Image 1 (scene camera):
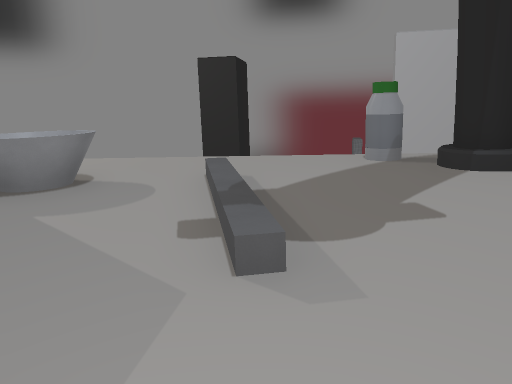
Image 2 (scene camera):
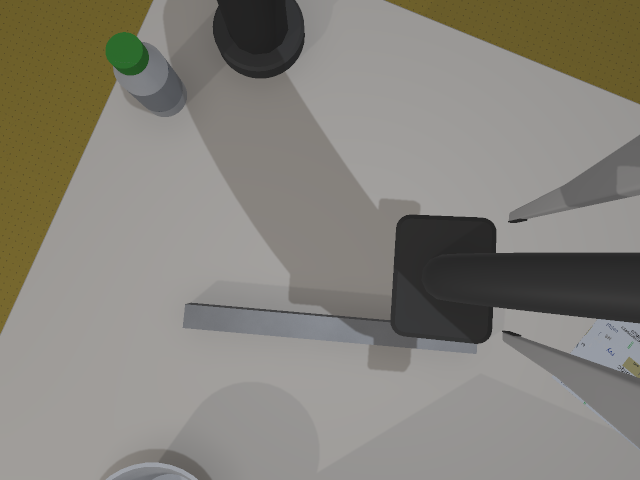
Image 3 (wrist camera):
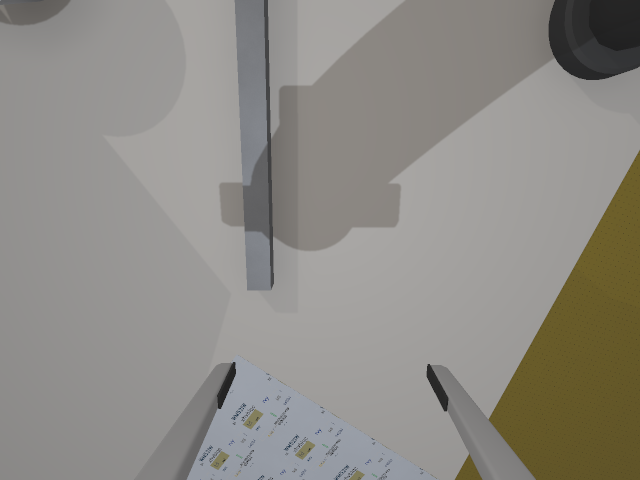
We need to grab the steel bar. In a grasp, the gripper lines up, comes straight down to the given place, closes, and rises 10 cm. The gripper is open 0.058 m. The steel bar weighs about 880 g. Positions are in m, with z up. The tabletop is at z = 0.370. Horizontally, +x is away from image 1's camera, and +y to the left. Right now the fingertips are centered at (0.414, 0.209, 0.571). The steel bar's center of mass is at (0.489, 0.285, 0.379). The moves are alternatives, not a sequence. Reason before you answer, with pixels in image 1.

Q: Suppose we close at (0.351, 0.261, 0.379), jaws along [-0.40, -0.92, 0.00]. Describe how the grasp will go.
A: Open fingertips: (205, 248) and (330, 264)
Their height above the table: 0.009 m
Way in: clear.
The fingers overlap it by 0.010 m from their tips.
They meet a corner or a slope.
That's too steep for friction to hold.
Answer: It slips out as the fingers close.

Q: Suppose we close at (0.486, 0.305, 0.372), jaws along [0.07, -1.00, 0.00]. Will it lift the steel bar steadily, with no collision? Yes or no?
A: Open fingertips: (162, 203) and (240, 200)
Their height above the table: 0.002 m
Way in: a finger hits the steel bar at (239, 179).
Answer: No

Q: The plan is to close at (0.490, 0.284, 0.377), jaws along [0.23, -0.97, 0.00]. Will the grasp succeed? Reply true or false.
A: Open fingertips: (191, 197) and (266, 191)
Their height above the table: 0.007 m
Way in: clear.
The fingers overlap it by 0.012 m from their tips.
Width at the pads: 0.022 m
Once gripped, the pads press on it head-on.
Weight: about 880 g
Center of mass: (228, 191), 0.001 m horizontally from the middle of where it's gripped
The pads can hold that.
Answer: true

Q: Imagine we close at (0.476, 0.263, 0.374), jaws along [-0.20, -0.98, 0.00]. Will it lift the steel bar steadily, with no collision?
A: Open fingertips: (218, 201) and (297, 202)
Their height above the table: 0.004 m
Way in: a finger hits the steel bar at (216, 183).
Answer: No

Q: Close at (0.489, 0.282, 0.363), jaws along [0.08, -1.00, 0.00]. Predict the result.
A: Open fingertips: (194, 214) and (270, 210)
Their height above the table: -0.007 m
Way in: a finger hits the table at (270, 201).
Answer: A finger hits the table on the way in.

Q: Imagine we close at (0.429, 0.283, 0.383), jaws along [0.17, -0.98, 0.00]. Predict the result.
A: Open fingertips: (176, 209) and (270, 202)
Their height above the table: 0.013 m
Way in: clear.
The fingers overlap it by 0.006 m from their tips.
Width at the pads: 0.022 m
Once gripped, the pads press on it head-on.
Weight: about 880 g
Center of mass: (228, 191), 0.059 m horizontally from the middle of where it's gripped
That's more twist than the pads can resist.
Answer: It swings in the fingers, since they grip too far from its center of mass.
